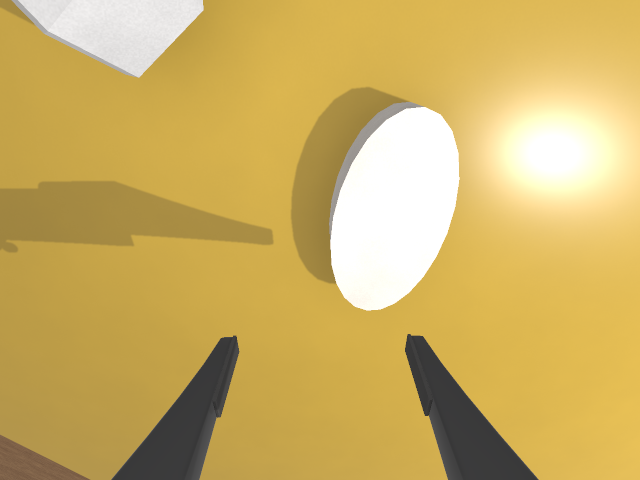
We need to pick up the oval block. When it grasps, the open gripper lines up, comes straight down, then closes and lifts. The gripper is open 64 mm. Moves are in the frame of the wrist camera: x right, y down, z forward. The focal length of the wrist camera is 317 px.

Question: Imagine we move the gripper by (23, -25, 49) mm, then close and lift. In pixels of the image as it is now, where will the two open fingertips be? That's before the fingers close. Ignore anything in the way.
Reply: (304, 267) and (424, 265)

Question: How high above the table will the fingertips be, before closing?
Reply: 12 mm

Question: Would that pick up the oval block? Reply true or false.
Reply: true

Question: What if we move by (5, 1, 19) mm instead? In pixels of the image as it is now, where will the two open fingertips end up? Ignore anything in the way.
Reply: (259, 332) and (404, 330)

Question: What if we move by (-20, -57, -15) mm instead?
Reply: (167, 188) and (358, 186)
